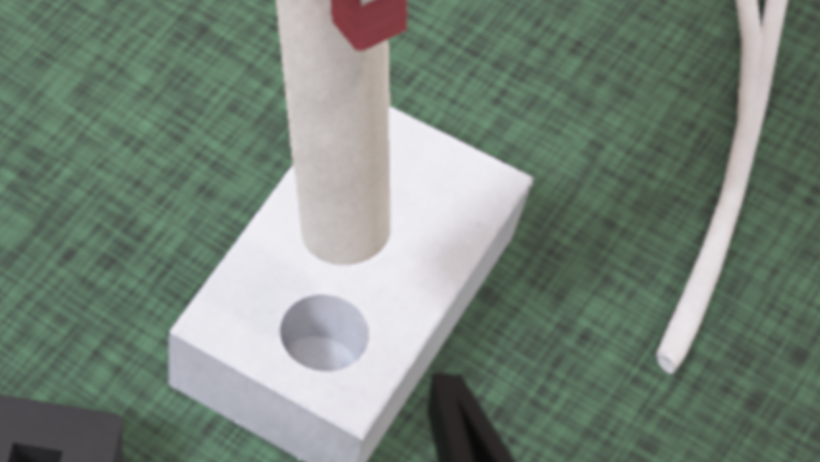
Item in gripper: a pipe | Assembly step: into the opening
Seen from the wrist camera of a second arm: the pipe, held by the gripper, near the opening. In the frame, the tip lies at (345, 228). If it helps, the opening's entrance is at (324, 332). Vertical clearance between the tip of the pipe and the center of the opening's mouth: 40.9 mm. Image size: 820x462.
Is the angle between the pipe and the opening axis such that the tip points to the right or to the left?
Right
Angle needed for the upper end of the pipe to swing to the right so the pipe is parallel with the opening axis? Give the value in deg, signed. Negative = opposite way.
8.6
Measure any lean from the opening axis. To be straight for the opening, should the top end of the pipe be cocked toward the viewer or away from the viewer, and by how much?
Toward the viewer, 1.8°
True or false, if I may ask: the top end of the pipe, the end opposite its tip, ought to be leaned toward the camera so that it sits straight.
True
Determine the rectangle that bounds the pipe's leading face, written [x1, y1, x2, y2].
[300, 192, 391, 265]
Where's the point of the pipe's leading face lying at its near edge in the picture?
(338, 265)
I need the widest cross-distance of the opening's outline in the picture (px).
90 px
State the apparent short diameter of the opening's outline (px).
77 px
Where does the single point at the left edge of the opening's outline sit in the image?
(280, 324)
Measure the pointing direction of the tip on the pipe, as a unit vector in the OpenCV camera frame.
[0.14, 0.50, 0.86]
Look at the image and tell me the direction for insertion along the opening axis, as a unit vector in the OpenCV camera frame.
[0.00, 0.45, 0.89]
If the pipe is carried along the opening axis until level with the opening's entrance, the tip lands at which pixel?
(325, 334)
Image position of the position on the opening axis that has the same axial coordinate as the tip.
(344, 226)
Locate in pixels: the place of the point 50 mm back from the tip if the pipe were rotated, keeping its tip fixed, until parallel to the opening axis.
(378, 57)
